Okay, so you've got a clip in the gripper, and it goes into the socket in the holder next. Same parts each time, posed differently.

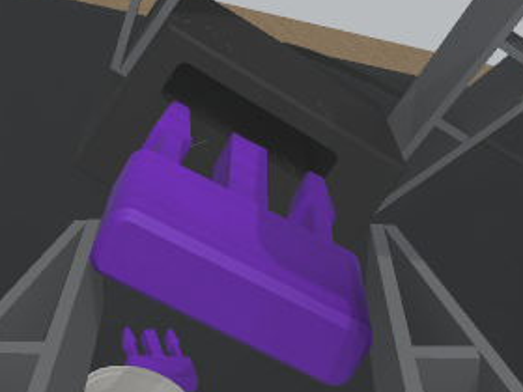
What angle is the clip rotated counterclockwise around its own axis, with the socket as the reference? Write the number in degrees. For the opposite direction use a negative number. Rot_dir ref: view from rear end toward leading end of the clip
5
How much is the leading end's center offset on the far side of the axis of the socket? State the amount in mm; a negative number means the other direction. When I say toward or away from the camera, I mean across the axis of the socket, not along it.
1.7
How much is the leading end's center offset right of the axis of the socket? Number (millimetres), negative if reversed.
-1.9
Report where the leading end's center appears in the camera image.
(240, 155)
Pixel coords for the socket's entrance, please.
(250, 125)
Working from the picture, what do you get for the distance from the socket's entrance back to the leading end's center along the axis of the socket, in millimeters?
7.2 mm

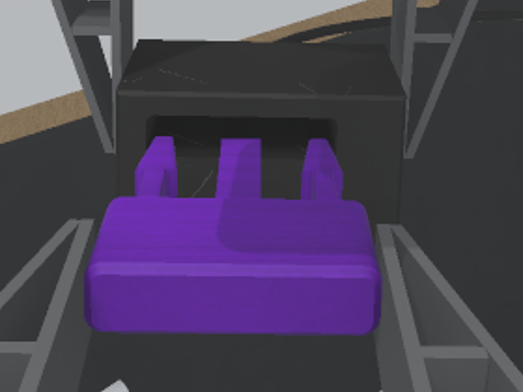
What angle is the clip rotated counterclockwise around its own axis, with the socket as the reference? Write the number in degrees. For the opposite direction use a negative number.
0
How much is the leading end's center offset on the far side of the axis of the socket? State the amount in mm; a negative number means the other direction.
0.0
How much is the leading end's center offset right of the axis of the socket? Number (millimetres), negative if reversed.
0.0
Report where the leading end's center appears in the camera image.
(240, 155)
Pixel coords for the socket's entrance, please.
(241, 137)
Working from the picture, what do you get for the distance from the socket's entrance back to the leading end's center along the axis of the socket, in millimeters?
7.0 mm

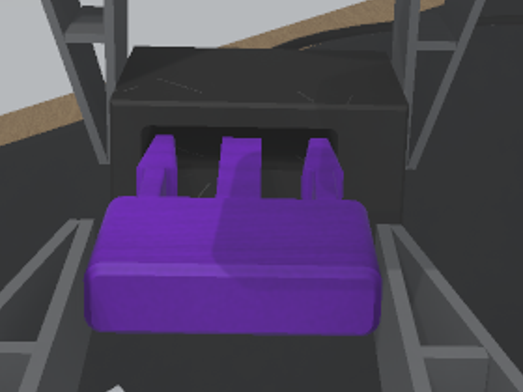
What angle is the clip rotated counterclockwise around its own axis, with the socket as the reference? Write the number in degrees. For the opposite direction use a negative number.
0
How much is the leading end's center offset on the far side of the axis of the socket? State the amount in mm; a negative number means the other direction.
-0.2
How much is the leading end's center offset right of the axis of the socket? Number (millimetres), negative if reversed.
0.4
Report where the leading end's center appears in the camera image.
(241, 154)
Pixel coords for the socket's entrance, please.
(239, 148)
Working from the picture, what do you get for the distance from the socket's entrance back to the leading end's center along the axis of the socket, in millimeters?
2.6 mm
